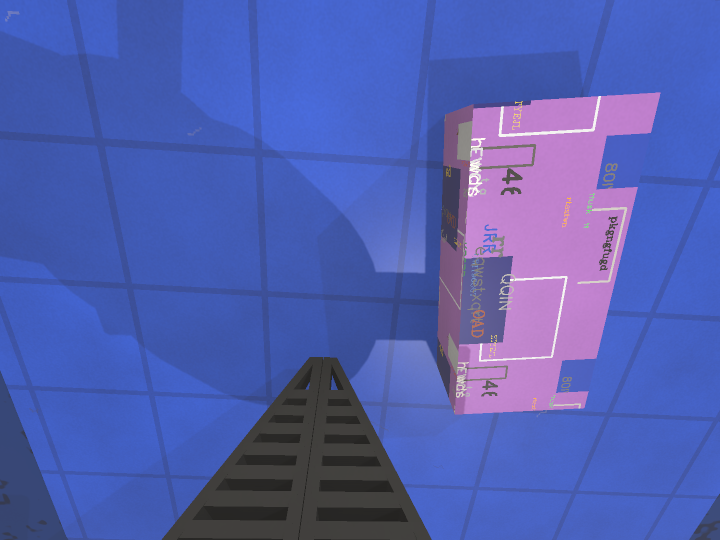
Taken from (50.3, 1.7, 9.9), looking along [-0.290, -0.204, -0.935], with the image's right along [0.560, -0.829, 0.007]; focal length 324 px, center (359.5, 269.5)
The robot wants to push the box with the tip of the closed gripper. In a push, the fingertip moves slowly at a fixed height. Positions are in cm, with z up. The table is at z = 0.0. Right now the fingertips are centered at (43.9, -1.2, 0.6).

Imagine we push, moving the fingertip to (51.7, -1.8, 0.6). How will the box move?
It slides, and turns clockwise by about 15° (seen from above).

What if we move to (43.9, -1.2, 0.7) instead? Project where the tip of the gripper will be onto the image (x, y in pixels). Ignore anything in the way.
(323, 363)

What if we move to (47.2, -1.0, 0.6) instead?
(373, 286)

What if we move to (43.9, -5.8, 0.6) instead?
(429, 419)
